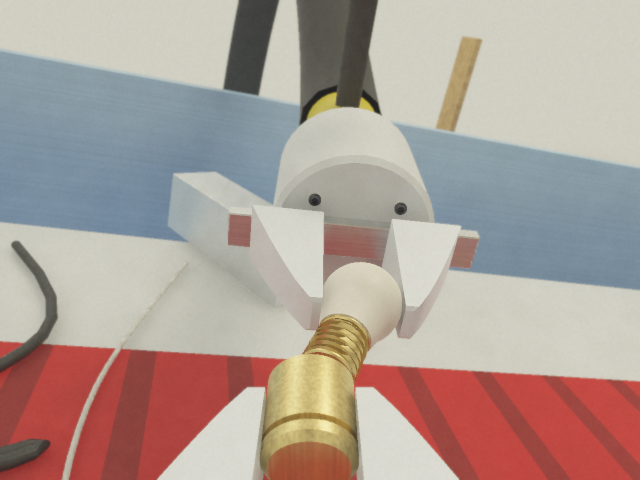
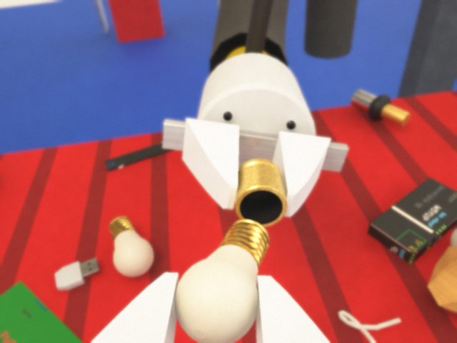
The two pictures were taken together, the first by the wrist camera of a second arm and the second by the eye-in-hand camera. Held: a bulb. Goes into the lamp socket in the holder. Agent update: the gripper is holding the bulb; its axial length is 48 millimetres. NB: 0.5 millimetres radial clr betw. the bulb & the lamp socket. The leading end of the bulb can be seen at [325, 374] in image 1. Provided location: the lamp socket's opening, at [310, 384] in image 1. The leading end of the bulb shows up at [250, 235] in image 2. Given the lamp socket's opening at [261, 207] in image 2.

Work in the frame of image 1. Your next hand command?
Swing the bulb's tail end 20° left, pivoting on its leading end. Shift the bulb 3.8 mm left and 6.8 mm closer to the camera. Then guide it straight in.
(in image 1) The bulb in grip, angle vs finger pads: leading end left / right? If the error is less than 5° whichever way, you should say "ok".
left
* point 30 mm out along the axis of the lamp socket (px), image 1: [312, 309]
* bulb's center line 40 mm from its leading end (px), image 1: [365, 294]
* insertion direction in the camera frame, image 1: [0.00, 0.52, -0.85]
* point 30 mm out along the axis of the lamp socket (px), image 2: [266, 260]
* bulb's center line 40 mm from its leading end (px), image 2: [210, 312]
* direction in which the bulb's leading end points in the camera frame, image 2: [0.36, -0.47, 0.81]
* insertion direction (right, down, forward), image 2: [0.02, -0.52, 0.85]
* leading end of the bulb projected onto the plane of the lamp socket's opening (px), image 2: [249, 219]
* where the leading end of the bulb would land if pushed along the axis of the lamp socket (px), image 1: [325, 403]
